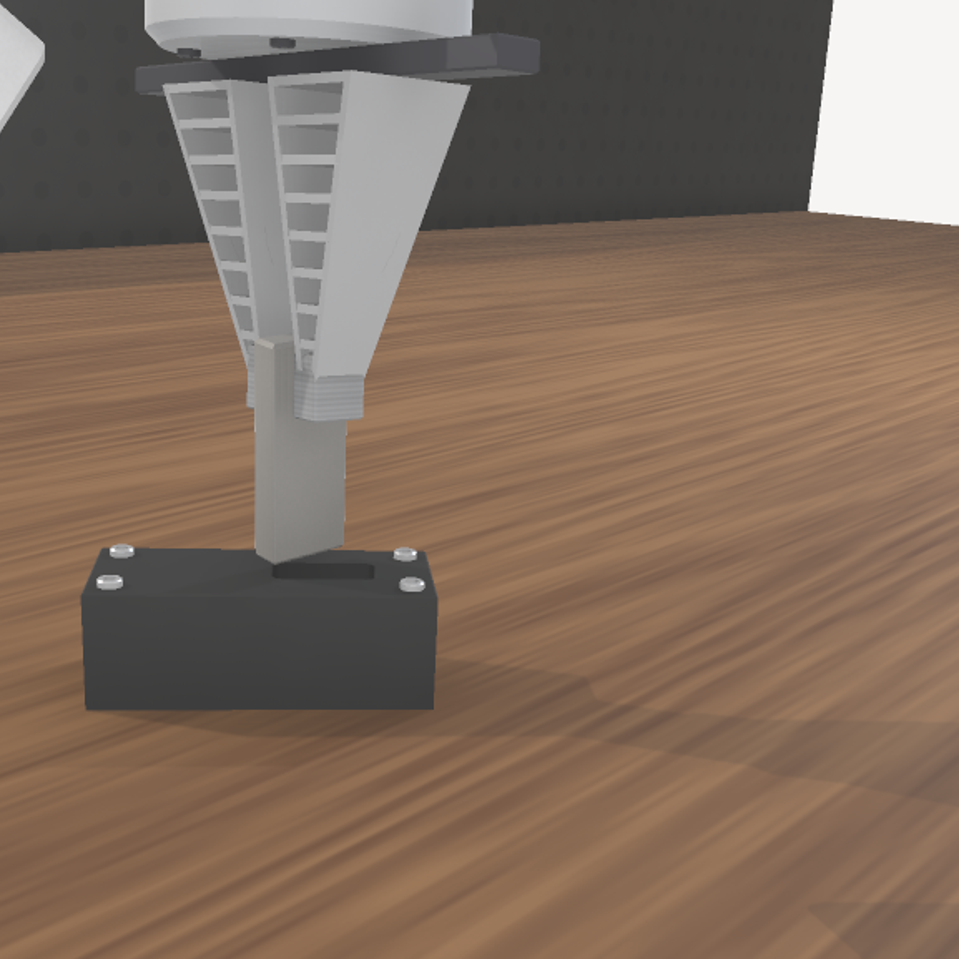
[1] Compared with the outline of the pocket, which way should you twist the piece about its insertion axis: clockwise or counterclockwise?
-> Twist it clockwise.
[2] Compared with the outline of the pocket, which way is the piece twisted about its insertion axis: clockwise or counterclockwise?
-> It's twisted counterclockwise.
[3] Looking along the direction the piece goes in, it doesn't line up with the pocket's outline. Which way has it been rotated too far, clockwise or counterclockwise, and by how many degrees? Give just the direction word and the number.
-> counterclockwise 35.6
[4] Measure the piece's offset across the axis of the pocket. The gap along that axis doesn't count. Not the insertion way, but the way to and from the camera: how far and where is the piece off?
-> 3.0 mm too far from the camera
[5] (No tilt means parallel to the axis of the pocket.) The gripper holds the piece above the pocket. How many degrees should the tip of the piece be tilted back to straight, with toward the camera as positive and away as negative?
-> +4.6°
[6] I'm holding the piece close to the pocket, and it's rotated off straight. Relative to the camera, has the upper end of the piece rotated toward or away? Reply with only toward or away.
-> toward
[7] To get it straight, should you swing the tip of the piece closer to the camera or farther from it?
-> closer
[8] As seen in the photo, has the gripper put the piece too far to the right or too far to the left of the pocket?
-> It has put it too far to the left.
